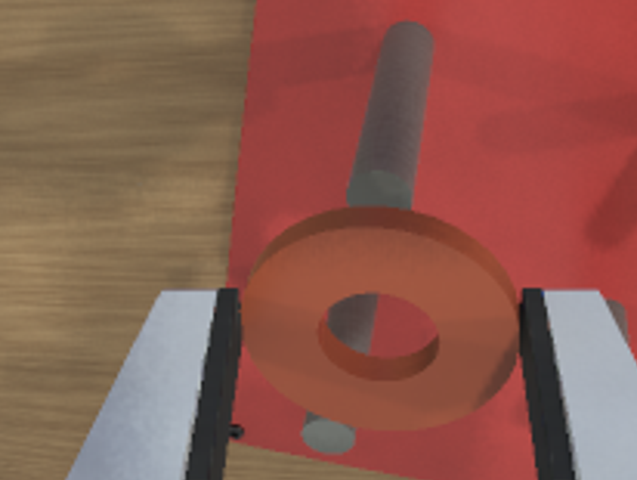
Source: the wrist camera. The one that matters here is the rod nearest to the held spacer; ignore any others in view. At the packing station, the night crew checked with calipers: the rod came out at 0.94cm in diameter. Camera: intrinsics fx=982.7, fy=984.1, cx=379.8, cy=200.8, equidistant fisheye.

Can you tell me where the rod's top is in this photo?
(379, 198)
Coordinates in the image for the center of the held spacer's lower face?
(382, 315)
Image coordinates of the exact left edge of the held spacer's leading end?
(247, 290)
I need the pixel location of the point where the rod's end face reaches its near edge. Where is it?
(383, 171)
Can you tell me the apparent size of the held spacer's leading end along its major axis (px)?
274 px
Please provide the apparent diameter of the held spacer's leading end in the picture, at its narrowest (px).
199 px
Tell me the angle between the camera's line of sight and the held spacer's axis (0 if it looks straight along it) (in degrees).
43°
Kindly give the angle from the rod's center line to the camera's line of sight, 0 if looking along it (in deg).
37°
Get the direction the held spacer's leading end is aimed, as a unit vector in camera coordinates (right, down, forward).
[0.11, -0.59, 0.80]
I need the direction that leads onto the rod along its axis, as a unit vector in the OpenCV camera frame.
[0.11, -0.59, 0.80]
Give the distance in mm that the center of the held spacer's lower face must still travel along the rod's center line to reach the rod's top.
22.8 mm
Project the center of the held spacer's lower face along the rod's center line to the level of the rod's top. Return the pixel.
(400, 204)
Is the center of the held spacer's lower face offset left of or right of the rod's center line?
right
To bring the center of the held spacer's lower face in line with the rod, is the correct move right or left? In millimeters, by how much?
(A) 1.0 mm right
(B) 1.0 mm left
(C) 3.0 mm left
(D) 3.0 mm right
C
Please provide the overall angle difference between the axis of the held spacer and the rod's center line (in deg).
0°
